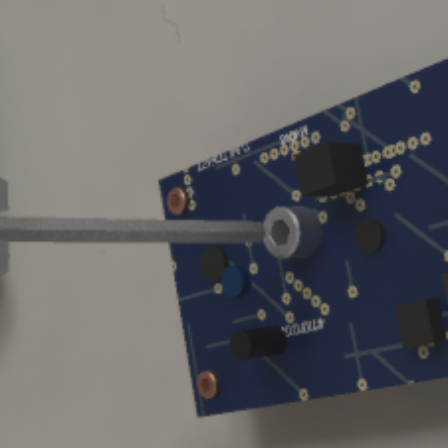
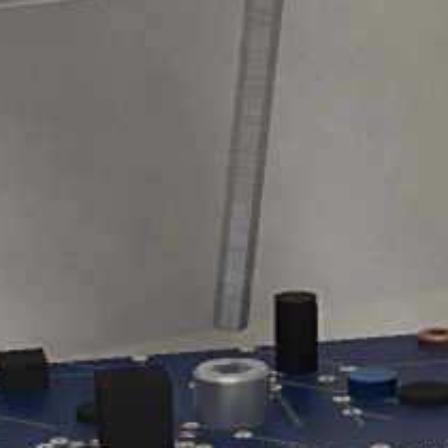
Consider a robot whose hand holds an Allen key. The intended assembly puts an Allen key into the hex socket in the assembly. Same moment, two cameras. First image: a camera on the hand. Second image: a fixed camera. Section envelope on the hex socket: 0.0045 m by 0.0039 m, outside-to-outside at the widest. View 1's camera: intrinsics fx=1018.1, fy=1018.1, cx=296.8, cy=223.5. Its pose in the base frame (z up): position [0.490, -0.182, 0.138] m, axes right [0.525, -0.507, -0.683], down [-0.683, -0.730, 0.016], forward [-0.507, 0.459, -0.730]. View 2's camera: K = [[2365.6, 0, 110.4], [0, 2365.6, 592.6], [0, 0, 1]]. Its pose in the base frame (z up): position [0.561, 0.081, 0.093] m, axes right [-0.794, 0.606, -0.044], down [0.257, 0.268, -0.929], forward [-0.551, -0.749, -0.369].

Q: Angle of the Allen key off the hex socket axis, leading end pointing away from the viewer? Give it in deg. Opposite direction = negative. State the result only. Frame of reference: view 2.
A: 2

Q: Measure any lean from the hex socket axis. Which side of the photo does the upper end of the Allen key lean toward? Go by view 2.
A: The right.

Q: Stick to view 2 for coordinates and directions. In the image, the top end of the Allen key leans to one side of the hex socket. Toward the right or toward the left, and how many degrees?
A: Toward the right, 7°

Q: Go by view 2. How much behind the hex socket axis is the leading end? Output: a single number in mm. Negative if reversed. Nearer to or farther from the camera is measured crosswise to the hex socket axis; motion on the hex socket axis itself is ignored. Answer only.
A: 0

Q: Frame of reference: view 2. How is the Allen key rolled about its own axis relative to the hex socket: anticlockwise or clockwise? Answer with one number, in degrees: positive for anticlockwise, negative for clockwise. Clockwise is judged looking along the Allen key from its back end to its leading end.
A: -13

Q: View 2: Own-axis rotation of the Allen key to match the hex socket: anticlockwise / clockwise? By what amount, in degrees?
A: 13° anticlockwise
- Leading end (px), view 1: (259,232)
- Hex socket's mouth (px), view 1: (279,232)
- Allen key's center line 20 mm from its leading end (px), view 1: (149,231)
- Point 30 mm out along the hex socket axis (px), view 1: (128,237)
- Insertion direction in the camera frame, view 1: [0.68, -0.02, 0.73]
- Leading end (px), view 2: (229,327)
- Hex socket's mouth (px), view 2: (231,367)
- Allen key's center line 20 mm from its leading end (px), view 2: (249,141)
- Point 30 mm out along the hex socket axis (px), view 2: (224,85)
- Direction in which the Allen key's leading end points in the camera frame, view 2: [-0.08, 0.91, 0.41]
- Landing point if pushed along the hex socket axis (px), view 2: (230,368)
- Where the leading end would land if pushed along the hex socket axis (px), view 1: (279,231)

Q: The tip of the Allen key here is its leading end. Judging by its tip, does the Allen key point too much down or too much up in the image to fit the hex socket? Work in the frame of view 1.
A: down

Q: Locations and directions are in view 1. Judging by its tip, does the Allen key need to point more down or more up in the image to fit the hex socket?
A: up
